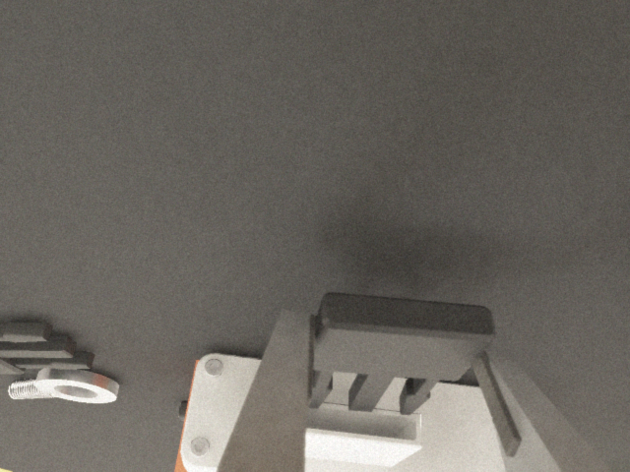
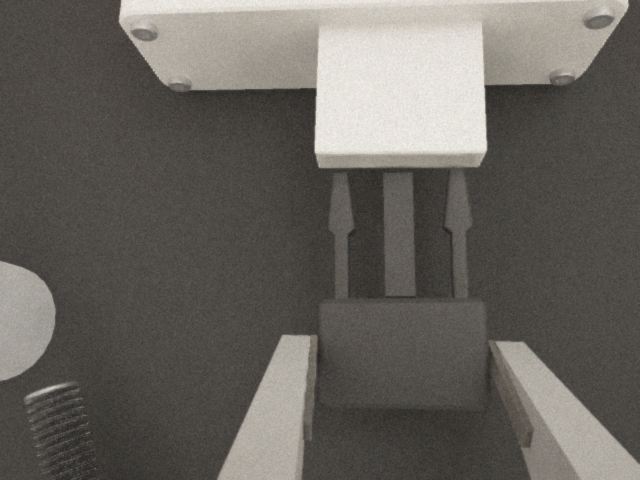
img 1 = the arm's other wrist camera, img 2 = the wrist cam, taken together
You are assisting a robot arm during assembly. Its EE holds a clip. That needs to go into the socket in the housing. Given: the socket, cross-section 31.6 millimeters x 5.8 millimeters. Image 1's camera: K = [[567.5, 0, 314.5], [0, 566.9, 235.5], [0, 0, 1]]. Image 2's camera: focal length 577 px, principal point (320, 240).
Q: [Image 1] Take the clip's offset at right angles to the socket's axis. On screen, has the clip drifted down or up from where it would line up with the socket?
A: Up
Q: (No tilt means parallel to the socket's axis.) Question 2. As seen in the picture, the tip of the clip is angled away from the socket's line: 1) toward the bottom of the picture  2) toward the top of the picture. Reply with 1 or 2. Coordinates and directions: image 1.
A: 1
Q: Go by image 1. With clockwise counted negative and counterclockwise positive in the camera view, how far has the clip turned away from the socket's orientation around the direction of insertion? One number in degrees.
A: +2°
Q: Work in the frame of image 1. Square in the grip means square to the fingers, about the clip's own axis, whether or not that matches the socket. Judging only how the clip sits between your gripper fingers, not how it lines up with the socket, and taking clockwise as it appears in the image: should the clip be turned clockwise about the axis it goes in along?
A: Yes
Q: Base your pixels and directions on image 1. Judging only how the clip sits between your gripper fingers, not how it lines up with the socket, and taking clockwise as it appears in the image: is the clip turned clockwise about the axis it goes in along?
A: No
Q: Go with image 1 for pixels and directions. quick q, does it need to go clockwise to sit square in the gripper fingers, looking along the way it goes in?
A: yes
